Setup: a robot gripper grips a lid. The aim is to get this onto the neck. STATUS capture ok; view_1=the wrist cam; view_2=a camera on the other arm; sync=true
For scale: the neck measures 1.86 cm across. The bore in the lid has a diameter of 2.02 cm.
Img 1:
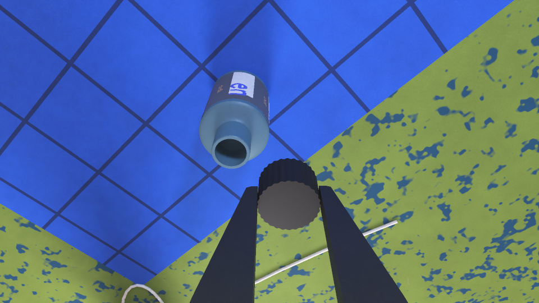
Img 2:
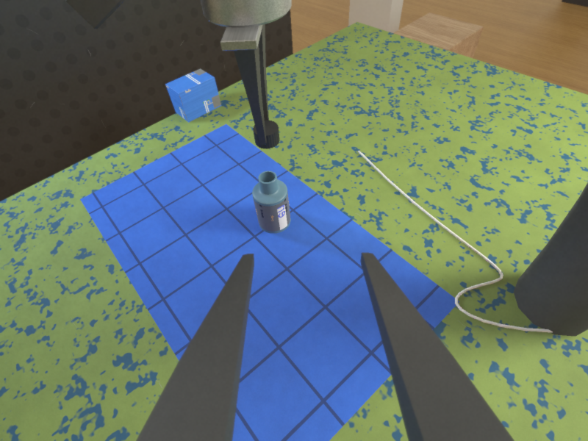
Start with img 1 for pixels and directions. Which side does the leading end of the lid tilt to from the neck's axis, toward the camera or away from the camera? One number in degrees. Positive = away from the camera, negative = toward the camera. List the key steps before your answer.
If it were straight, the lid would be seen about 36° from end-on
It's seen about 36° from end-on
Its tail end leans 36 - 36 = 0°
Answer: 0

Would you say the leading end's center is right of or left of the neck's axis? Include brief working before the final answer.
Leading end at (287, 182), neck at (230, 152)
Gap along the axis ≈ 24.0 mm
Pushed straight on, it lands at (285, 153)
Its miss has a component of 54.7 px right
Scale that way ≈ 2.09 px/mm
Offset = 54.7 / 2.09 = 26.2 mm
Answer: Right
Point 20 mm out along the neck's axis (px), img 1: (226, 176)
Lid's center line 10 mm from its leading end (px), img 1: (288, 197)
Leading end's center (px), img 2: (267, 140)
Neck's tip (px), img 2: (267, 177)
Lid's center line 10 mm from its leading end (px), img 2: (266, 132)
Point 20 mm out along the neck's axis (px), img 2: (264, 161)
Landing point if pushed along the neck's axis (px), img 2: (270, 159)

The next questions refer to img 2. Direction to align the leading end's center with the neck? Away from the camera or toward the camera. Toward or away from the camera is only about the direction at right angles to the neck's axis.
Toward

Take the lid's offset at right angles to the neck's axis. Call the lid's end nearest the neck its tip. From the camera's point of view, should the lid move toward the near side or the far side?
Toward the near side.

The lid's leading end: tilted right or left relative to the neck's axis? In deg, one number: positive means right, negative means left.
0
